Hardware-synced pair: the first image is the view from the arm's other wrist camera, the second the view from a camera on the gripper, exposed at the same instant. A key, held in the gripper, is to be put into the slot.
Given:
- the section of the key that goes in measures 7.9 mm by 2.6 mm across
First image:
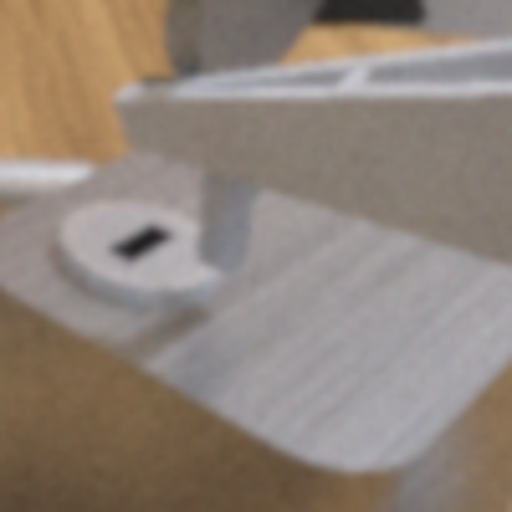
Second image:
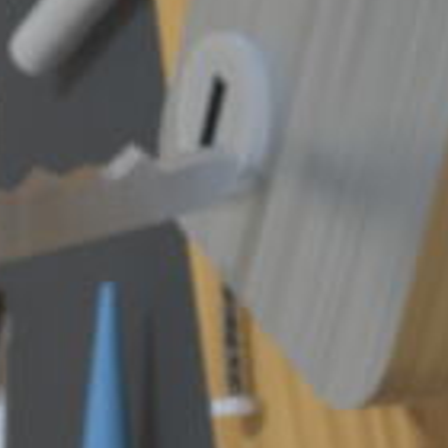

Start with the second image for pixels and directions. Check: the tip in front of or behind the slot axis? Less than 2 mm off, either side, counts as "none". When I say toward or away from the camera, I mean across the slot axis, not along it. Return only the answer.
In front
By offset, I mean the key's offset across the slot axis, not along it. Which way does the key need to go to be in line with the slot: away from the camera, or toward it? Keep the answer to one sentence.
It needs to go away from the camera.
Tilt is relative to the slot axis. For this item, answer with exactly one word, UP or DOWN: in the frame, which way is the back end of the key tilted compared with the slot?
DOWN
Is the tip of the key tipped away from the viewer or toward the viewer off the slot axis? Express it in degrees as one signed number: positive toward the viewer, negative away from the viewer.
+5.5
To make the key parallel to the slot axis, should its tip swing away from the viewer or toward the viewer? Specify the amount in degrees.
Away, 5.5°
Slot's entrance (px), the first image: [142, 243]
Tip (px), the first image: [227, 266]
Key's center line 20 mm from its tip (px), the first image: [243, 111]
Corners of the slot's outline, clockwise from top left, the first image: [106, 250], [152, 223], [176, 236], [131, 263]
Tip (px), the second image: [234, 160]
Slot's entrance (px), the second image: [213, 115]
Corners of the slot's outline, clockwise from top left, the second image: [215, 71], [228, 84], [210, 159], [198, 145]
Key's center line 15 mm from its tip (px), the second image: [90, 195]
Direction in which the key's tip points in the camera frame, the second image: [0.90, -0.18, 0.39]
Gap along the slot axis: 2.3 mm
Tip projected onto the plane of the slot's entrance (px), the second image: [255, 160]
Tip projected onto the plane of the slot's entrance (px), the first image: [222, 286]
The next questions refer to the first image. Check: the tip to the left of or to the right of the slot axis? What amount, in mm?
Right, 9.1 mm
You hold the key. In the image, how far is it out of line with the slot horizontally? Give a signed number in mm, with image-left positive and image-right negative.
-9.1 mm
